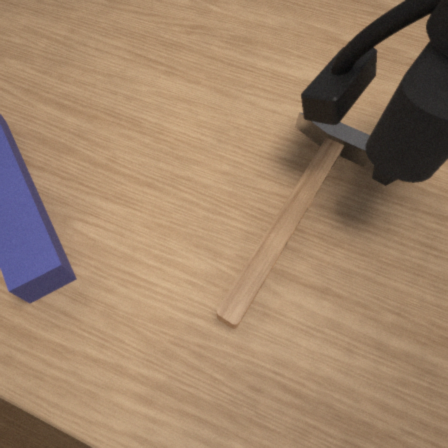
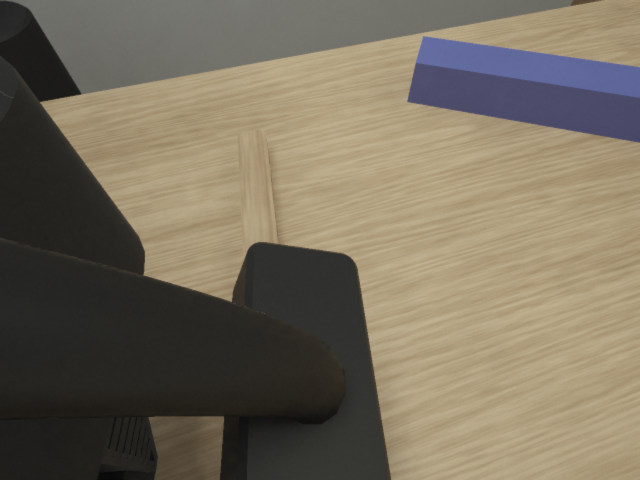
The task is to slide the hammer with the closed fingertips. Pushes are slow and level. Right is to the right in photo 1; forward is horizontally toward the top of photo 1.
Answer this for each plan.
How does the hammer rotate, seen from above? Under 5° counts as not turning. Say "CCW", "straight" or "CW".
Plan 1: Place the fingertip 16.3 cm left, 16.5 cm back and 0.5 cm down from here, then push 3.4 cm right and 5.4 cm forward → straight
